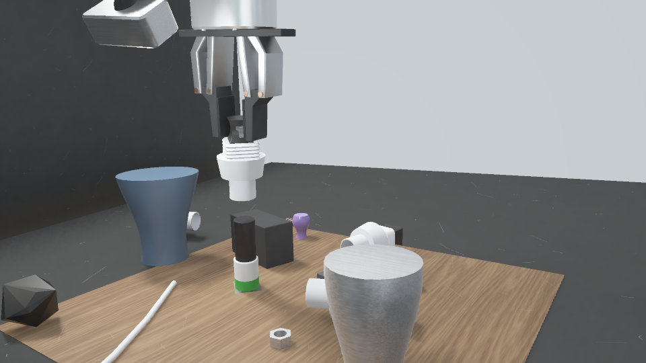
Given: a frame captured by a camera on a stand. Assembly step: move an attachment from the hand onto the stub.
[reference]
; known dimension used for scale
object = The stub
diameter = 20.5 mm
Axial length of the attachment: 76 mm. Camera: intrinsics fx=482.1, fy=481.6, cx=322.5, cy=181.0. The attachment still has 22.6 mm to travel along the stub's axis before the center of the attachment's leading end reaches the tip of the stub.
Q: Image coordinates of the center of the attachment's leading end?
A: (243, 197)

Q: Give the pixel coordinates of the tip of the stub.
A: (244, 219)

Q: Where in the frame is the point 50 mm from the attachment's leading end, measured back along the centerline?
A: (240, 145)

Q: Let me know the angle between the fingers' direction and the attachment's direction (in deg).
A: 0°

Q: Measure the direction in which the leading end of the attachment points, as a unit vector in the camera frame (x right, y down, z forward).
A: [0.00, 0.96, 0.28]

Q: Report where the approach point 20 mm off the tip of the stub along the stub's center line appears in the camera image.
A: (243, 199)

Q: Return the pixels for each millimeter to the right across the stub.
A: 1.0

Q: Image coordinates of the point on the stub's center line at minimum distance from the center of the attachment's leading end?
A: (243, 197)

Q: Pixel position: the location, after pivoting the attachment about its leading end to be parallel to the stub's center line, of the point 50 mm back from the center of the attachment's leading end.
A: (240, 145)

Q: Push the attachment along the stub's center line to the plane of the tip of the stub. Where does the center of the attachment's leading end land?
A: (244, 219)

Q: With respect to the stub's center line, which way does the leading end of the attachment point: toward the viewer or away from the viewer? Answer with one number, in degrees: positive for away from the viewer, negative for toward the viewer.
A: 0

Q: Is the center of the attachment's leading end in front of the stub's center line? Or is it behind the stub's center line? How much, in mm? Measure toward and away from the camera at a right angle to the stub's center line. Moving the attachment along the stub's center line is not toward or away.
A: Can't tell exactly from this view: probably between 10 mm in front and 2 mm behind. A closer look or another angle would help.

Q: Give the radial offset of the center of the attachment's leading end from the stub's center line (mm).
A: 0 mm
